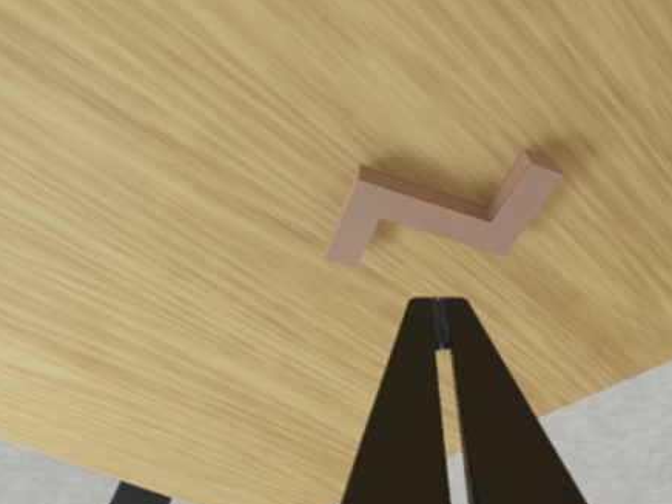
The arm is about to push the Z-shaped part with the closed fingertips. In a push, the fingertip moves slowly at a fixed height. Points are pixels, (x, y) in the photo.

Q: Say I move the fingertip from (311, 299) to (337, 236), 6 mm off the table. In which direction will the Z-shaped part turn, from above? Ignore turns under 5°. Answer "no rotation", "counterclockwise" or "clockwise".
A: clockwise

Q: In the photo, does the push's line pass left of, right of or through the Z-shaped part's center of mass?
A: Left of it

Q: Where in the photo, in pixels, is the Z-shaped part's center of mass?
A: (434, 211)

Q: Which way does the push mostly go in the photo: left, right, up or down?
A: up
